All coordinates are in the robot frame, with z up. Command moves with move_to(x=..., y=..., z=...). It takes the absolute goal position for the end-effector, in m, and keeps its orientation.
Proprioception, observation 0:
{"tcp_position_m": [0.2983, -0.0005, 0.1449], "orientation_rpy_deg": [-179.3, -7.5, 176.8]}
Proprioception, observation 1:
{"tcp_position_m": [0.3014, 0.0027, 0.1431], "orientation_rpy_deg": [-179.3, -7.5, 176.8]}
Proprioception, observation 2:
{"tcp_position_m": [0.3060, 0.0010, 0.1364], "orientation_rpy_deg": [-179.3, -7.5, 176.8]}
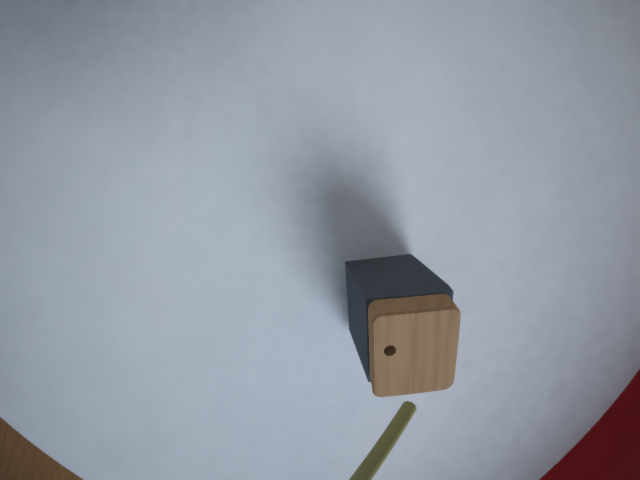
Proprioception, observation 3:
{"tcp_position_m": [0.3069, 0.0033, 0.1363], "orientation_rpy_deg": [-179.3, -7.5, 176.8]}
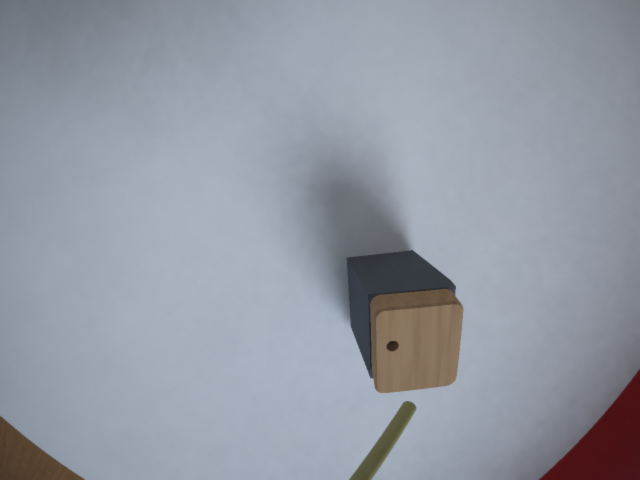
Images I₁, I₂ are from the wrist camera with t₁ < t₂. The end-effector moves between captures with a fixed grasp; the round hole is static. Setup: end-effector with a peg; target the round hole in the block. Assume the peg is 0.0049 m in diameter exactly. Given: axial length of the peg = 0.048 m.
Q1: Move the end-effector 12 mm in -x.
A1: move_to(x=0.2949, y=0.0033, z=0.1363)
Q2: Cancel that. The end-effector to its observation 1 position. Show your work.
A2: Now at [0.3069, 0.0033, 0.1363]
Move by [-0.0055, -0.0006, 0.0068]
x: 0.3069 - 0.0055 = 0.3014
y: 0.0033 - 0.0006 = 0.0027
z: 0.1363 + 0.0068 = 0.1431
So: move_to(x=0.3014, y=0.0027, z=0.1431)
